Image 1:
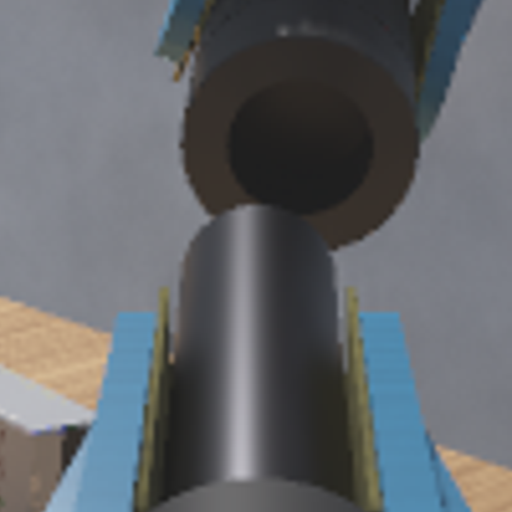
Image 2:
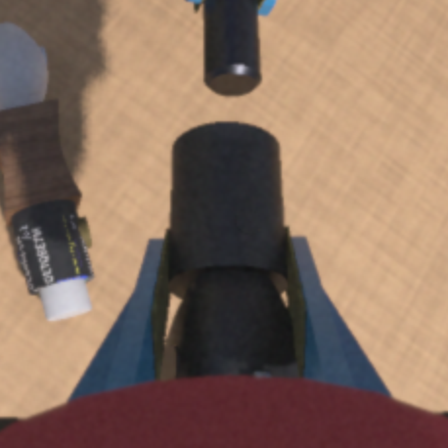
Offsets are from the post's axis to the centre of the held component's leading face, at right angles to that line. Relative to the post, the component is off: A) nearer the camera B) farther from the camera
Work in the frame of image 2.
A
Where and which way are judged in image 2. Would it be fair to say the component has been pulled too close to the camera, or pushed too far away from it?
pulled
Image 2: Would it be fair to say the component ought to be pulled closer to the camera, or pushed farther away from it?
pushed
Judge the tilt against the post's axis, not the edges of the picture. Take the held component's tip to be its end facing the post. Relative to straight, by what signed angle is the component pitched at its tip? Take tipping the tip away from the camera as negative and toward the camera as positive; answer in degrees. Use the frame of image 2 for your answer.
-5°
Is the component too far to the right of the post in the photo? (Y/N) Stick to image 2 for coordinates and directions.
N
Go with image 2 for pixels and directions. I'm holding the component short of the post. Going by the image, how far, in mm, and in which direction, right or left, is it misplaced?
2.1 mm, left
